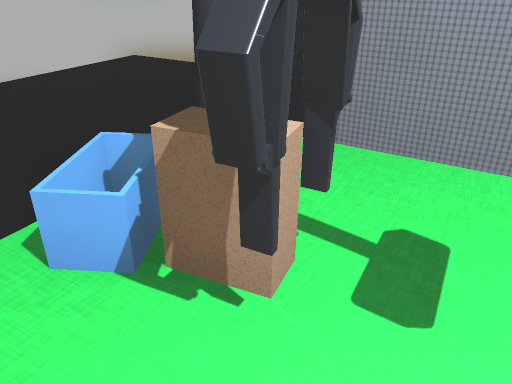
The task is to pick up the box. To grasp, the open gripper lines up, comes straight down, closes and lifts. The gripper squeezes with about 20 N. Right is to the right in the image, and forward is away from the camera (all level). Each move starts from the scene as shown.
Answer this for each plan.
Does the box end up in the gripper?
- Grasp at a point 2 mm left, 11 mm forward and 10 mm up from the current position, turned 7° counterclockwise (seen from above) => Yes.
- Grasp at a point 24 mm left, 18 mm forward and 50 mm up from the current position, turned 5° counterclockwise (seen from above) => No.
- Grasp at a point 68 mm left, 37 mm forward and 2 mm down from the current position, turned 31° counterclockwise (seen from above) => No.
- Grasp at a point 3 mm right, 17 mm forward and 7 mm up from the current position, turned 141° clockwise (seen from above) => No.
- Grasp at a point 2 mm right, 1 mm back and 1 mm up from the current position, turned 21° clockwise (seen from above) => No.
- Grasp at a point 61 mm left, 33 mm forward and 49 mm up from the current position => No.
